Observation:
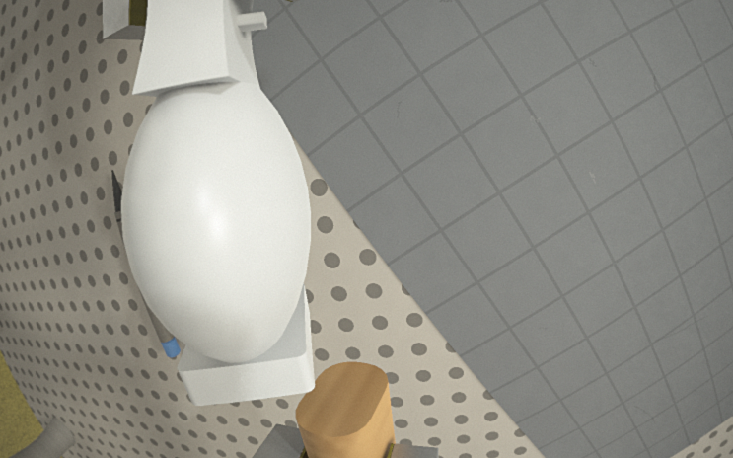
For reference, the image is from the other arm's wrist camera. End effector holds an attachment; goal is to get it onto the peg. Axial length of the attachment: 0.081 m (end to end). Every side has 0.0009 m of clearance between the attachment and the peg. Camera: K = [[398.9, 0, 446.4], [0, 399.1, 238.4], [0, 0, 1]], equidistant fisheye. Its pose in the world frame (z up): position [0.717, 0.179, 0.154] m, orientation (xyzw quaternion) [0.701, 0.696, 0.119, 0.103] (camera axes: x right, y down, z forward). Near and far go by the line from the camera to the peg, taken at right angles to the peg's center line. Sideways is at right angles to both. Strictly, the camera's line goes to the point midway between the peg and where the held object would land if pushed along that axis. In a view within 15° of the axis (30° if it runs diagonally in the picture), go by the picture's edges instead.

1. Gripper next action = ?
Twist the attachment 29.9 degrees clockwise, as seen from its rear end. Shift the attachment 16 mm right and 12 mm toward the camera. Then slide it straight on.
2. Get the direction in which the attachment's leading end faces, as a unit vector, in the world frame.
[1.00, 0.03, -0.01]
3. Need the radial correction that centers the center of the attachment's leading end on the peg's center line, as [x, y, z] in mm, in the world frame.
[0.1, 19.5, 4.5]
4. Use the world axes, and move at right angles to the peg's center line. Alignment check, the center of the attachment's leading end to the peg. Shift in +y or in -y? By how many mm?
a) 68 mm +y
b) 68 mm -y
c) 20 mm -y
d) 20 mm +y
d
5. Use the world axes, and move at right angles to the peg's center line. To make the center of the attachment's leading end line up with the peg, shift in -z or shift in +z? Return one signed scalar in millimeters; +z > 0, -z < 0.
+4
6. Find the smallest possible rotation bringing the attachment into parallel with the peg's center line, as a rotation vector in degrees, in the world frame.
[0, 0, -1]
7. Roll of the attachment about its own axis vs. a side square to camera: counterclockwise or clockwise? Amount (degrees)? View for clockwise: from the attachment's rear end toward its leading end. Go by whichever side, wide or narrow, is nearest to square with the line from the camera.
13.8 degrees clockwise
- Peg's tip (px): (343, 395)
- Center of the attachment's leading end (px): (257, 353)
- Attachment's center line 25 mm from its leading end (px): (229, 243)
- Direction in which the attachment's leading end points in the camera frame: [0.03, 0.95, 0.32]
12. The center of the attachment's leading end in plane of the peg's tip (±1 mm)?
No
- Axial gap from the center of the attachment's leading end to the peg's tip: 6 mm
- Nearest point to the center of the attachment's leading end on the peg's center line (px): (338, 371)
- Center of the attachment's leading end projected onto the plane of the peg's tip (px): (263, 376)
